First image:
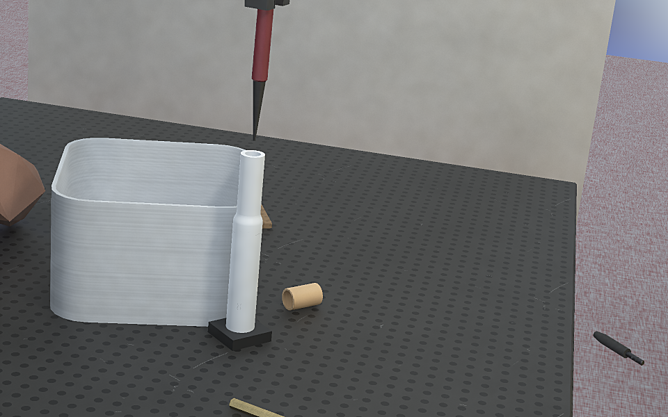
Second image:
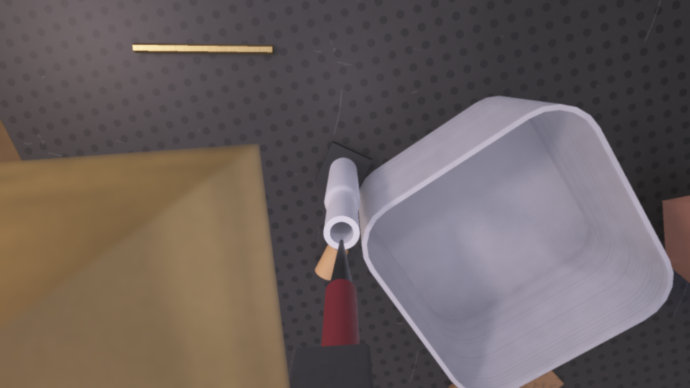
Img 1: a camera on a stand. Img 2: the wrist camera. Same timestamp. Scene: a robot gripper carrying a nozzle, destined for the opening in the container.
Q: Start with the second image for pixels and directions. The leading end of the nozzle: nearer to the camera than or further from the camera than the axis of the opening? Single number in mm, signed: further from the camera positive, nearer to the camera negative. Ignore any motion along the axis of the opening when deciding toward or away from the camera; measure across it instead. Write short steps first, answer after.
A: The second image: tip at (341, 241), opening at (341, 233)
The first image: tip at (254, 140), opening at (252, 153)
Let g be the gap along the axis, d the offset away from the second image's camera, and s the offset to the right in the second image
s ≈ 0.0 mm
In the second image it looks 3.2 mm out along the axis: 0.36 g + 0.93 d = 3.2
In the first image it looks 7.7 mm out along the axis: 0.95 g + 0.25 d + 0.16 s = 7.7
Solving: g = 8.0 mm, d = 0.3 mm
=> +0.3

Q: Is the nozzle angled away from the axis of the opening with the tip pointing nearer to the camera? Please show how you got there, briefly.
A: Tip at (341, 241)
50 mm back along its center line: (340, 320)
If it were straight, that would be at (339, 314)
The difference has a component of 6.2 px further from the camera
At about 3.38 px/mm, that's 6.2 / 3.38 = 1.8 mm
Its tail end leans asin(1.8 / 50) = 2° that way, so its tip points nearer to the camera
=> yes
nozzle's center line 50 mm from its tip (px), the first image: (261, 55)
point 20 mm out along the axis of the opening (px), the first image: (255, 120)
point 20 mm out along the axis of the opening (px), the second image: (341, 253)
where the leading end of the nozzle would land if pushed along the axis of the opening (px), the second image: (341, 233)
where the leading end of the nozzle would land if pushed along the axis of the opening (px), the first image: (253, 153)

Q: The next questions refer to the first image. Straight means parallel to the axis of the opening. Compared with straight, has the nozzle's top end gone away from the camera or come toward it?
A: Away
